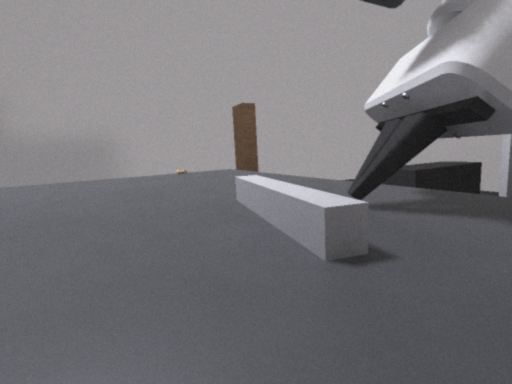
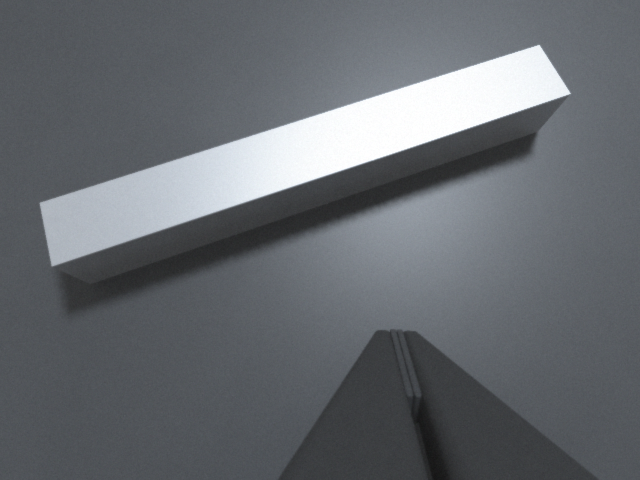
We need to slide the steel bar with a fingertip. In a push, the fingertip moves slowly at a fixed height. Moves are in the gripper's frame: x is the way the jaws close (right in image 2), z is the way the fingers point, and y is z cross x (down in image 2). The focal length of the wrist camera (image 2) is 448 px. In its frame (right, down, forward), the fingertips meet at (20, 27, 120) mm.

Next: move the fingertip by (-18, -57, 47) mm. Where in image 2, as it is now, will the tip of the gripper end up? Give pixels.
(332, 103)

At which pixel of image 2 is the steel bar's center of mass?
(317, 163)

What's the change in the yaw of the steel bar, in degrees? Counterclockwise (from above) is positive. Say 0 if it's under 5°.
24
